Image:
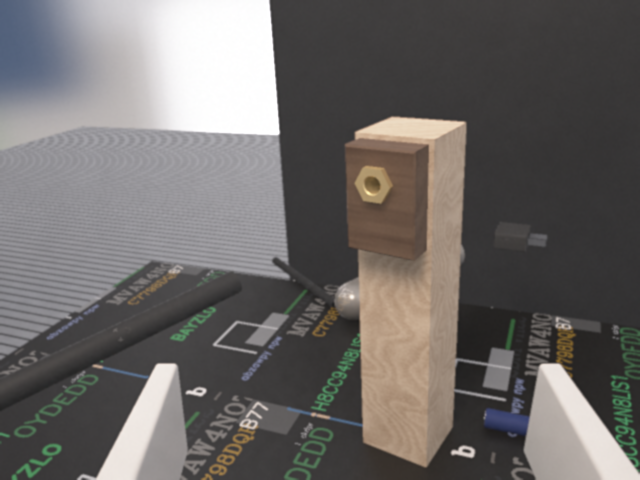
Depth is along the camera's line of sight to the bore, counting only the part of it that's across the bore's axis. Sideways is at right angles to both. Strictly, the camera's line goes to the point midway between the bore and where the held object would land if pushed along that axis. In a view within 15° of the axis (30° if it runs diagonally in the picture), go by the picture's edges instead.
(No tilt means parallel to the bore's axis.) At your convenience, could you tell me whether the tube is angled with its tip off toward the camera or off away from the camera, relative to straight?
Toward

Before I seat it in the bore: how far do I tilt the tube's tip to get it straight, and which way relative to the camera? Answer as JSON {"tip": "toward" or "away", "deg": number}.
{"tip": "away", "deg": 14}

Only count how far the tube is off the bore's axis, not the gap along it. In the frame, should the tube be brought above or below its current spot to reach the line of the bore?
Above

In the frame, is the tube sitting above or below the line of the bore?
Below
